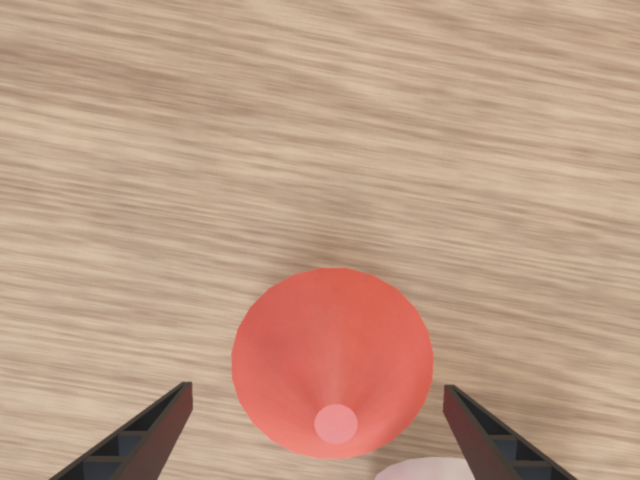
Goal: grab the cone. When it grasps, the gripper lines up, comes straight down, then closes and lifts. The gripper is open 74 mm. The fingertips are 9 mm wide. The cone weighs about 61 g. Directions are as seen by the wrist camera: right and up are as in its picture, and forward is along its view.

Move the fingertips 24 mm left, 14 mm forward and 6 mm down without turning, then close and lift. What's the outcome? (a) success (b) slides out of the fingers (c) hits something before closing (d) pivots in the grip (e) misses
c

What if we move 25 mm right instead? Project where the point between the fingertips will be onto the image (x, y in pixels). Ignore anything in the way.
[401, 396]
